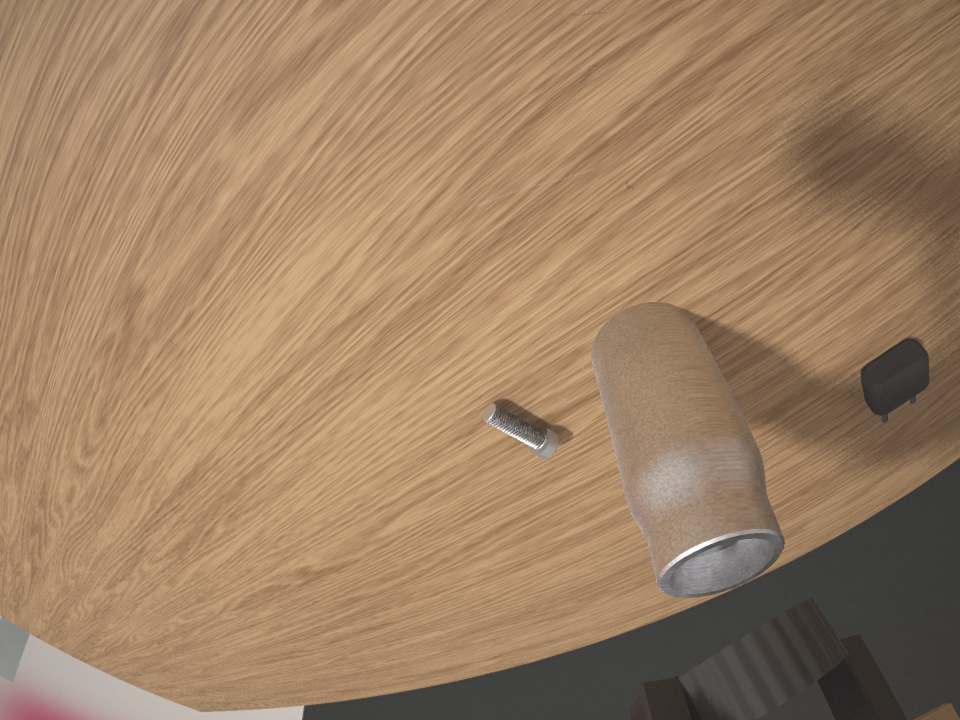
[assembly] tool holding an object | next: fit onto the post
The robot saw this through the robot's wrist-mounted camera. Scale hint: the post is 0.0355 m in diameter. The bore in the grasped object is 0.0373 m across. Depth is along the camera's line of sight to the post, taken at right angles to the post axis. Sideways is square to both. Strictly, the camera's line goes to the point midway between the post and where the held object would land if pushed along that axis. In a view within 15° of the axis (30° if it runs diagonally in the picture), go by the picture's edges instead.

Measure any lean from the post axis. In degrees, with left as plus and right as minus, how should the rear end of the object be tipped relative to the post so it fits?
+14°
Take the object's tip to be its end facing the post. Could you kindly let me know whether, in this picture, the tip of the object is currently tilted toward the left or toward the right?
The tip is tilted toward the left.
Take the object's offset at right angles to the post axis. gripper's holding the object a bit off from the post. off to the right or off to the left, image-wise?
to the left
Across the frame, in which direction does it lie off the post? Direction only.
left
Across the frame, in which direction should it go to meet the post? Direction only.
right
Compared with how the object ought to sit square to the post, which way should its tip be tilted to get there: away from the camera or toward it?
Away from the camera
